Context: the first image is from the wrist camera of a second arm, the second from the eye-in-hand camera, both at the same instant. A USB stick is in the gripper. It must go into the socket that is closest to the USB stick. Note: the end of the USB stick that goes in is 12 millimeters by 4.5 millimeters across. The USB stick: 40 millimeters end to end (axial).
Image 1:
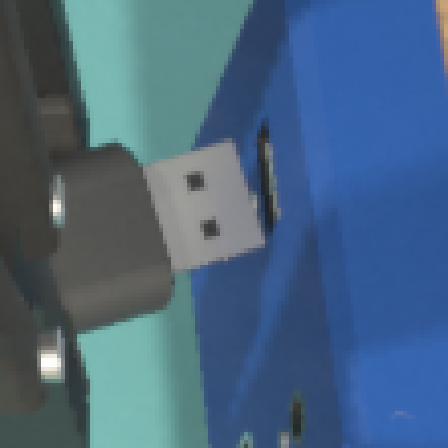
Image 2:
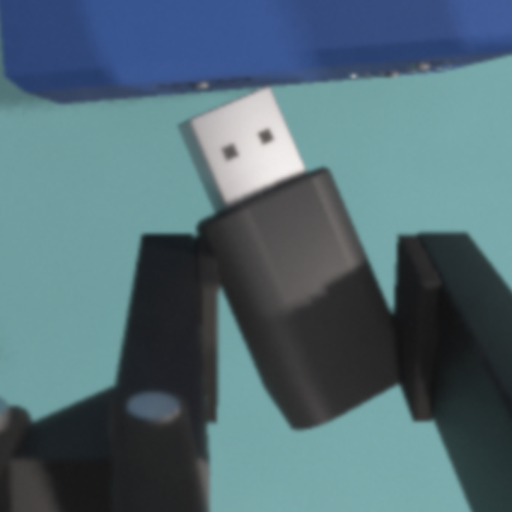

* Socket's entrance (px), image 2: (200, 82)
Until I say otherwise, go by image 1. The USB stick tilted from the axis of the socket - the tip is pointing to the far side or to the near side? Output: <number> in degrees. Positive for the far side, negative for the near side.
11
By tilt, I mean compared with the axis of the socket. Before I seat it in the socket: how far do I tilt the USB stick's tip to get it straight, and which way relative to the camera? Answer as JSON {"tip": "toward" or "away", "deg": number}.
{"tip": "toward", "deg": 11}
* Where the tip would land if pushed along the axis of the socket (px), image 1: (270, 194)
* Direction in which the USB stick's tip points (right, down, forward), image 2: [-0.40, -0.92, 0.00]
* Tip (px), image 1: (242, 194)
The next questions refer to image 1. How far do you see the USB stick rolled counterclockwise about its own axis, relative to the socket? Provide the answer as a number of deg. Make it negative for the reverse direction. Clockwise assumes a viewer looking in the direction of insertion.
-21
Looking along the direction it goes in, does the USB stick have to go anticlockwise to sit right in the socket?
Yes
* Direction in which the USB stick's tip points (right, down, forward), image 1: [0.94, -0.28, 0.18]
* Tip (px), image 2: (223, 105)
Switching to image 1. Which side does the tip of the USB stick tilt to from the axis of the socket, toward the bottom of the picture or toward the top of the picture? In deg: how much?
15 degrees up
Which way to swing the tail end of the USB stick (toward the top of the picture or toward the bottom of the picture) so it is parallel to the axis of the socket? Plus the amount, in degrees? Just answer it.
15 degrees up
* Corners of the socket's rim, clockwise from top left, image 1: (265, 114), (279, 216), (267, 240), (254, 139)
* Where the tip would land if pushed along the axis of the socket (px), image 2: (220, 80)
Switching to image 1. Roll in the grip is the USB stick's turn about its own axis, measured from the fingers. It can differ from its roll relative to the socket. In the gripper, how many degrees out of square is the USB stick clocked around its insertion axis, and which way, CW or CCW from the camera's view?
21° CW
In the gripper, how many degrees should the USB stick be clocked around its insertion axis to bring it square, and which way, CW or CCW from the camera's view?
21° CCW
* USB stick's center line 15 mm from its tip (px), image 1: (116, 231)
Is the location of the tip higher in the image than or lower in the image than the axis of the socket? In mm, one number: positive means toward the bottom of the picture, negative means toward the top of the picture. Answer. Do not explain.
1.9
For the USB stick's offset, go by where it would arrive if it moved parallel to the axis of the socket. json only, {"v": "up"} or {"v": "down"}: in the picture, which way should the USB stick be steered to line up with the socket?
{"v": "up"}
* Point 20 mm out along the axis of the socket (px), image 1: (83, 177)
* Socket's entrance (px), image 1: (266, 177)
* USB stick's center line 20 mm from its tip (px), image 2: (286, 252)
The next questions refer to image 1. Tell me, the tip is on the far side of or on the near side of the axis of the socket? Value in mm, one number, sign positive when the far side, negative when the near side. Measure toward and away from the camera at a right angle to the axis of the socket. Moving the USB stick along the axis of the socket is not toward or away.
-1.7
